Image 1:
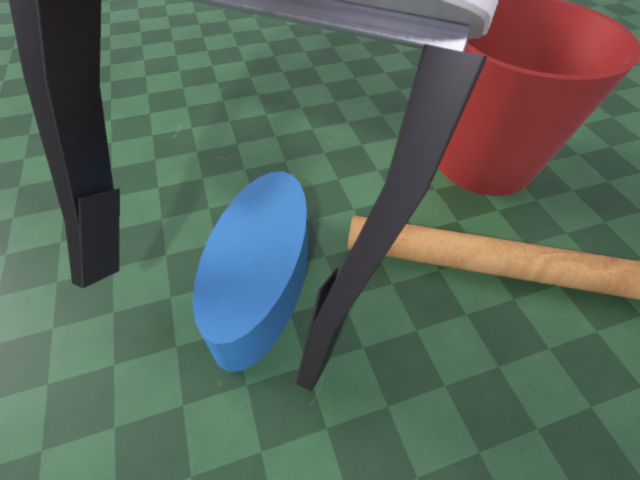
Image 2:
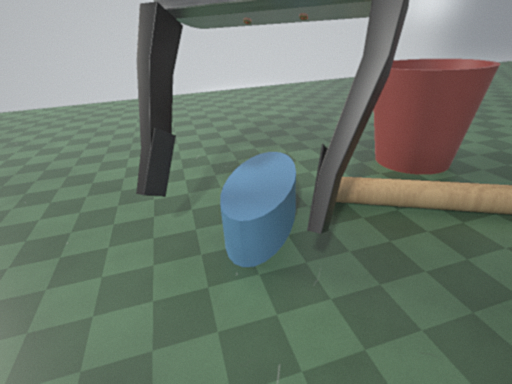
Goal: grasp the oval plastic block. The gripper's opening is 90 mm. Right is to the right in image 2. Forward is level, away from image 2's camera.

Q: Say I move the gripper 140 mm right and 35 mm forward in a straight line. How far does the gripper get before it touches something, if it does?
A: About 36 mm
